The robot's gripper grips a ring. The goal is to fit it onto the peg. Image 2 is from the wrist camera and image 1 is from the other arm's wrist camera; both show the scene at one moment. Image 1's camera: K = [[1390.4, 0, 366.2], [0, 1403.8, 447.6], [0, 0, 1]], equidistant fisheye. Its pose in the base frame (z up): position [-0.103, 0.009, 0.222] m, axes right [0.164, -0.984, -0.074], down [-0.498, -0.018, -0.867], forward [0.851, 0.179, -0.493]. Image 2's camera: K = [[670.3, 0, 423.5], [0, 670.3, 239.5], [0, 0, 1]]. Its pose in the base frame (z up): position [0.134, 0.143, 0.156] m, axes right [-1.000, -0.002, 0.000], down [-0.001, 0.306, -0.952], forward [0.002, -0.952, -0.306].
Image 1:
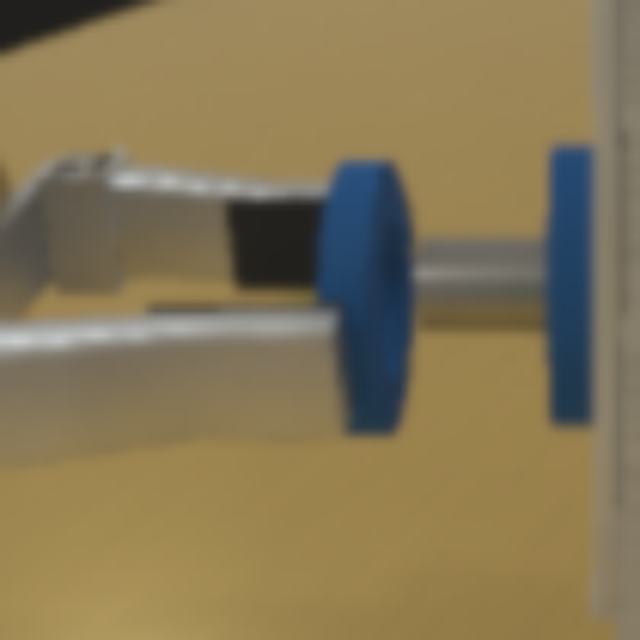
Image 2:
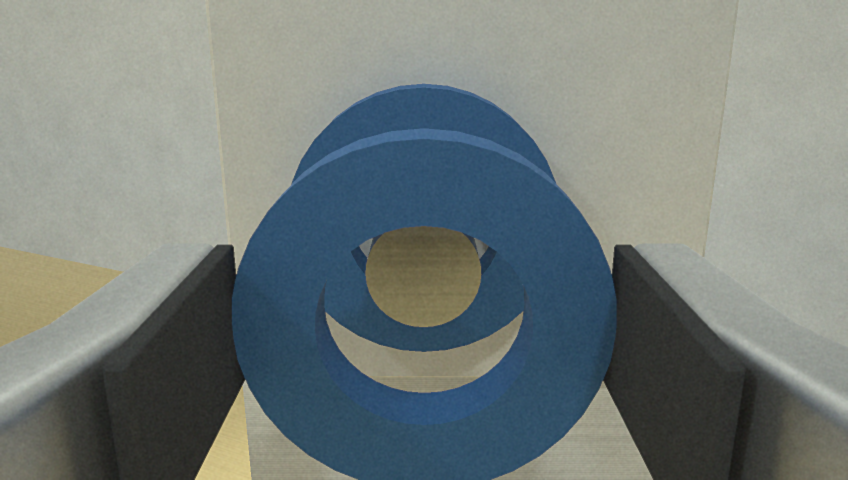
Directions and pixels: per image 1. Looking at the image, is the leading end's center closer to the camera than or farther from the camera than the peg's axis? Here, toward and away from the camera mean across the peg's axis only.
Farther
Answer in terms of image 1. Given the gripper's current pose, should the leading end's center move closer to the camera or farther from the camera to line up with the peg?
Closer
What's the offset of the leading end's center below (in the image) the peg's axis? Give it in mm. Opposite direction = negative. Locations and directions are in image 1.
+2.6
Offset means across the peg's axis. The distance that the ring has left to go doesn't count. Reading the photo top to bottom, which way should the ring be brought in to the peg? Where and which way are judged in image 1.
Toward the top
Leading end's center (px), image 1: [393, 298]
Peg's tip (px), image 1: [421, 285]
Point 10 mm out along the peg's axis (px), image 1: [368, 285]
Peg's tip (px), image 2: [423, 274]
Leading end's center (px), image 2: [424, 304]
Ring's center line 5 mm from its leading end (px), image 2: [424, 318]
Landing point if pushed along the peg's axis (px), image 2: [424, 290]
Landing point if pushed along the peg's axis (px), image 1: [422, 298]
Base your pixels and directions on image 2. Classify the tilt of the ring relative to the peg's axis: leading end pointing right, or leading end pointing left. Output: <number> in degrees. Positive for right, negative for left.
0
